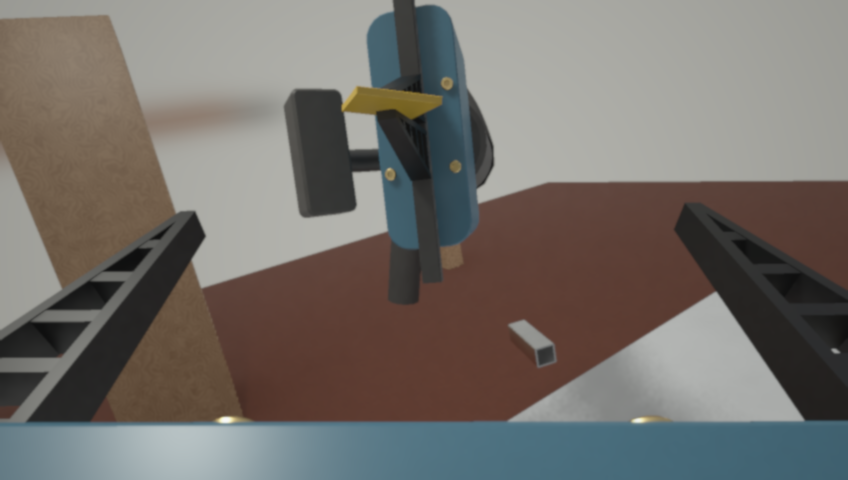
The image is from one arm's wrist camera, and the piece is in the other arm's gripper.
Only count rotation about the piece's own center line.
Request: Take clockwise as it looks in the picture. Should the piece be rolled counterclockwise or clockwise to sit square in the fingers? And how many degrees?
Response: 8° counterclockwise
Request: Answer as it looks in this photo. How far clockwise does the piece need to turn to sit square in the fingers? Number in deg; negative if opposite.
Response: -8
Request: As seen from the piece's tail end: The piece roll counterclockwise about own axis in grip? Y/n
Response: yes
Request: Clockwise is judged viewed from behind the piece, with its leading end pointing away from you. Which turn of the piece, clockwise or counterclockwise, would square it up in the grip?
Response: clockwise
